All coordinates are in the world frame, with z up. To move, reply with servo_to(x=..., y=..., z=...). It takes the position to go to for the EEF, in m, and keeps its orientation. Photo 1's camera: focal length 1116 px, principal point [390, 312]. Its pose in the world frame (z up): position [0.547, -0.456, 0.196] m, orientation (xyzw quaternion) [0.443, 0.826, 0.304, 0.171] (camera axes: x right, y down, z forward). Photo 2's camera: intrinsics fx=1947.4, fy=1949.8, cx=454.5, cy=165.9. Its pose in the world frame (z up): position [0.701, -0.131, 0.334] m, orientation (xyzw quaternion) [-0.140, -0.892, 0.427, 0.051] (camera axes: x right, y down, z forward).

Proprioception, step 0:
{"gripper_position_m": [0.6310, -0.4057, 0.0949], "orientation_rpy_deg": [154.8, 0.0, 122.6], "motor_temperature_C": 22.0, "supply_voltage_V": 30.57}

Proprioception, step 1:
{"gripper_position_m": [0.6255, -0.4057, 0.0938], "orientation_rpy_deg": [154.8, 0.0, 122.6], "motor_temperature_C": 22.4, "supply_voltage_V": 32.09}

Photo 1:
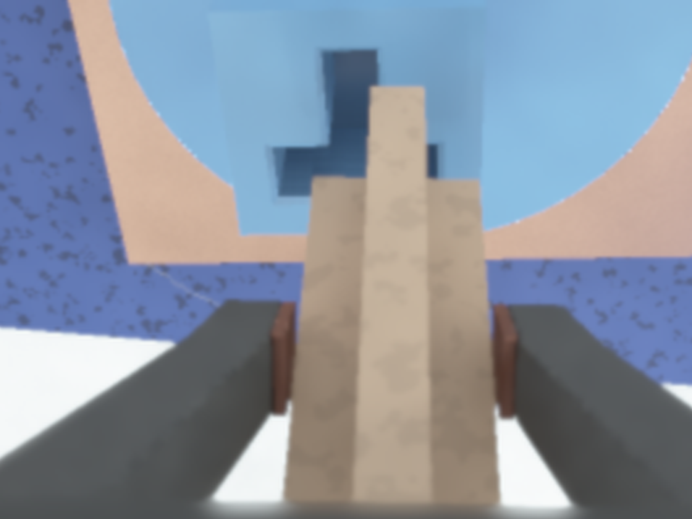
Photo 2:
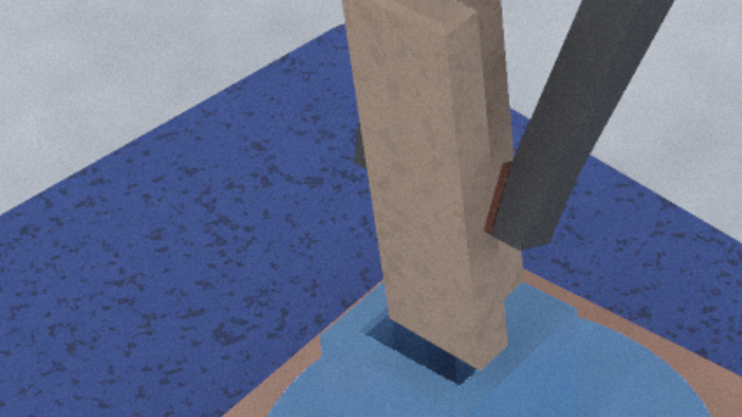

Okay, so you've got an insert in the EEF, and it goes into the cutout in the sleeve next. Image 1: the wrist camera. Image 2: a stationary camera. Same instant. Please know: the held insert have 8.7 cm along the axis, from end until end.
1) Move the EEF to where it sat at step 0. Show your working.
Now at [0.6255, -0.4057, 0.0938]
Move by [0.0055, 0.0000, 0.0011]
x: 0.6255 + 0.0055 = 0.6310
y: -0.4057 + 0.0000 = -0.4057
z: 0.0938 + 0.0011 = 0.0949
Answer: servo_to(x=0.6310, y=-0.4057, z=0.0949)
